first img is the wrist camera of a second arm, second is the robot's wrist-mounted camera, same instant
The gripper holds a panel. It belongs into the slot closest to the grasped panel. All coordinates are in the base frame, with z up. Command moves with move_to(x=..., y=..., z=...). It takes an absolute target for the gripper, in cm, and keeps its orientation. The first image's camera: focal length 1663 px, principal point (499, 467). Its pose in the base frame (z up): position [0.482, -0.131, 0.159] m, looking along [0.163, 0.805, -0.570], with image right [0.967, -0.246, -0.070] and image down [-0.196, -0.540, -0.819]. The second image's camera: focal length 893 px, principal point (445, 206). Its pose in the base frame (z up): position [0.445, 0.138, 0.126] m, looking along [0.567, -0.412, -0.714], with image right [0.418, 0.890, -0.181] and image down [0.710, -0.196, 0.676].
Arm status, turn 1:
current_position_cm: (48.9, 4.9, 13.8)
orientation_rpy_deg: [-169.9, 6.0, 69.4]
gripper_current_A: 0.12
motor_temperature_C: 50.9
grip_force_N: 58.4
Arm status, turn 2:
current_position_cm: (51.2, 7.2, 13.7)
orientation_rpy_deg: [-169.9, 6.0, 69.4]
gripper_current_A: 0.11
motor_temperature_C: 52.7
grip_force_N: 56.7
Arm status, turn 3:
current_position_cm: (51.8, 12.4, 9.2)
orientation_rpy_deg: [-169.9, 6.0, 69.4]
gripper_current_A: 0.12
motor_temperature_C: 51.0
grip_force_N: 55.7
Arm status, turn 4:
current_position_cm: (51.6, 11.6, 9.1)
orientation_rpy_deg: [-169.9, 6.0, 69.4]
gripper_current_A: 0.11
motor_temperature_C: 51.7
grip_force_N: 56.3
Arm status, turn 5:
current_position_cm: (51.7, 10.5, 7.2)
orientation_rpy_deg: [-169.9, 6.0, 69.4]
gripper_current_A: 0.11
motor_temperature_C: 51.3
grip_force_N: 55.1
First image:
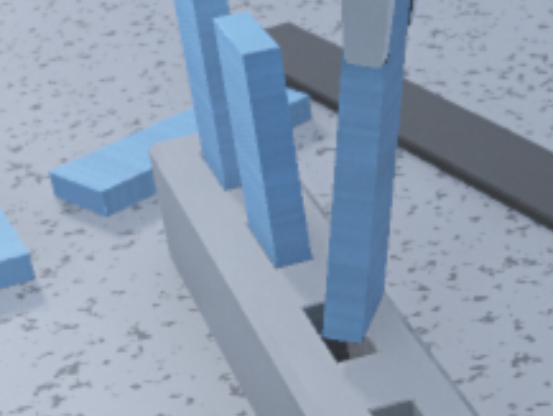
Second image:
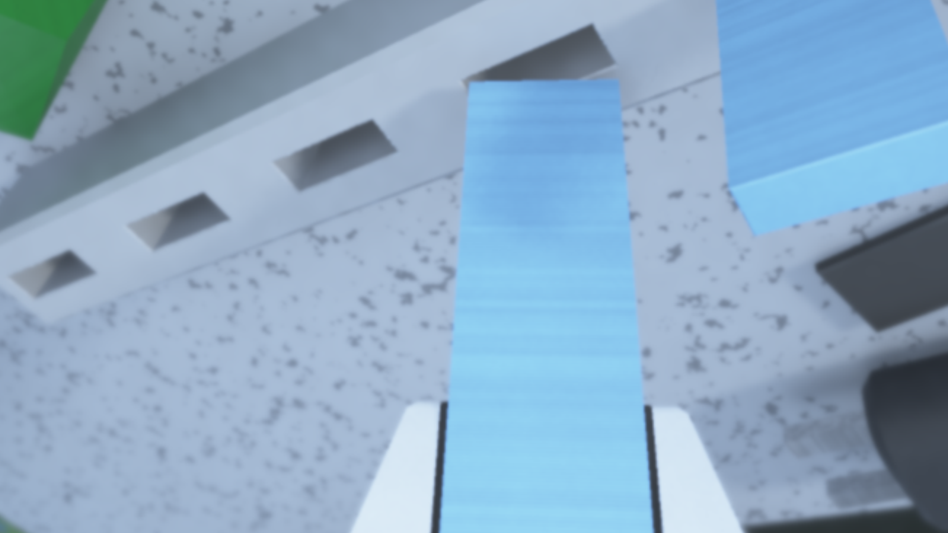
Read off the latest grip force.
55.1 N
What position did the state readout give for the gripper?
(51.7, 10.5, 7.2)
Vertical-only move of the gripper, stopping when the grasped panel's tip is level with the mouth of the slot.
move_to(x=51.7, y=10.5, z=7.0)
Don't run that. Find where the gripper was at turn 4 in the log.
(51.6, 11.6, 9.1)
